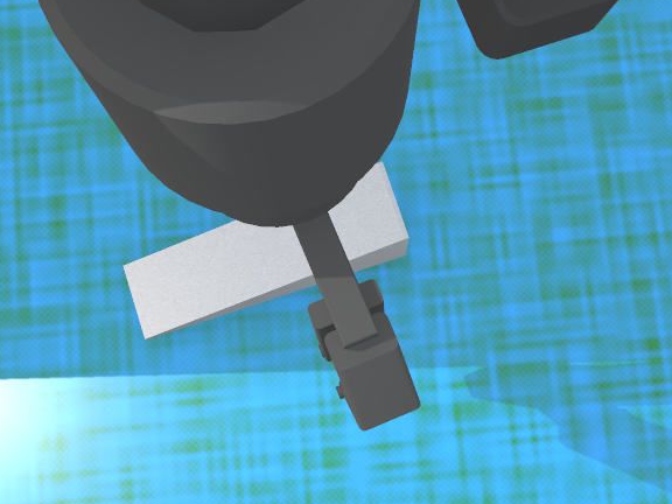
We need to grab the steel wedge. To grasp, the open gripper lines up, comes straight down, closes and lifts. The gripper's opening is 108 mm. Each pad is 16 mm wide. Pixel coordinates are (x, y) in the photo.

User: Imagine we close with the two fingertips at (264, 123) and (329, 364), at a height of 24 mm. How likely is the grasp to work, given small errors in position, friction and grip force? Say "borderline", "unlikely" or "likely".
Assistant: borderline
